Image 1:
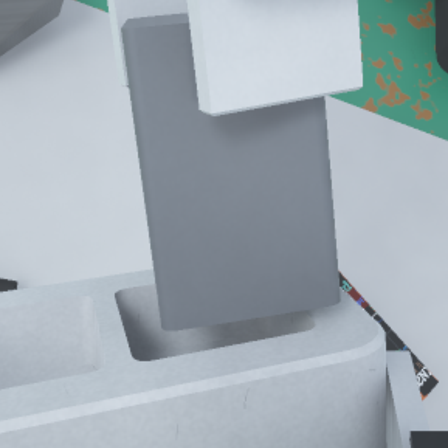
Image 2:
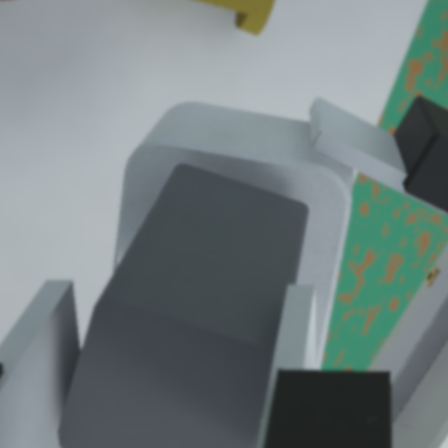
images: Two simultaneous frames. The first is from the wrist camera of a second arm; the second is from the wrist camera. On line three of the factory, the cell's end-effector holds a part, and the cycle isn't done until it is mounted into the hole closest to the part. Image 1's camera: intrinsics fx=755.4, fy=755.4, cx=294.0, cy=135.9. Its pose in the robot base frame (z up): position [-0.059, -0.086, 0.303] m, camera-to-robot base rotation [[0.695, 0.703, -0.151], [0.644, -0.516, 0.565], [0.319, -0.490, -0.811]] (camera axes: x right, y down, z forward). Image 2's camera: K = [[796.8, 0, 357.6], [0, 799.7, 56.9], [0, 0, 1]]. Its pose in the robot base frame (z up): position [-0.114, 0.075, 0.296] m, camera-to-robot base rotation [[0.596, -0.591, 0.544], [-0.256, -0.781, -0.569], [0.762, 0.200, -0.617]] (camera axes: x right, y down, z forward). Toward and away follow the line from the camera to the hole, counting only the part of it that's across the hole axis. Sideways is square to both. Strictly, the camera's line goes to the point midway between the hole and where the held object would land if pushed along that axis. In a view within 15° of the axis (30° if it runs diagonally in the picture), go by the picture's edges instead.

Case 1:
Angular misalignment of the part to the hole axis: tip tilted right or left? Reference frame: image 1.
right
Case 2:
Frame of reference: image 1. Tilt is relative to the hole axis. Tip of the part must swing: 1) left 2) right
1
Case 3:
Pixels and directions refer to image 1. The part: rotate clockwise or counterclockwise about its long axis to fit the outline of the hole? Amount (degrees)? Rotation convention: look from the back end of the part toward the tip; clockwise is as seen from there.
counterclockwise, 9 deg
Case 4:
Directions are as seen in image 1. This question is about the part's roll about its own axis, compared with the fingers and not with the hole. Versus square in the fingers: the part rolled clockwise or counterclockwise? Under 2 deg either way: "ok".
clockwise
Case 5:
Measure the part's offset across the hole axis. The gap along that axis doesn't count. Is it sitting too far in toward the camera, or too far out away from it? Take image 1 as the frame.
Too far out away from it
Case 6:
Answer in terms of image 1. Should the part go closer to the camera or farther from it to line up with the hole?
Closer
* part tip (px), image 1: [244, 282]
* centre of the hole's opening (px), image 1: [209, 308]
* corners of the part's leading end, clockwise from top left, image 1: [160, 264], [308, 242], [343, 304], [161, 333]
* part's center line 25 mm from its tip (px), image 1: [227, 133]
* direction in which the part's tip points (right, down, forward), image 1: [0.09, 0.97, 0.22]
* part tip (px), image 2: [224, 242]
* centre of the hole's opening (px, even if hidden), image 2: [224, 262]
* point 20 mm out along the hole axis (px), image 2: [203, 319]
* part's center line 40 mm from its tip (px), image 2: [172, 385]
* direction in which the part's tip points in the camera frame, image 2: [0.03, -0.29, 0.96]
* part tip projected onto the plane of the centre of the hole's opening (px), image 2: [227, 235]
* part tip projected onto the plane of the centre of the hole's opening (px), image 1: [244, 301]
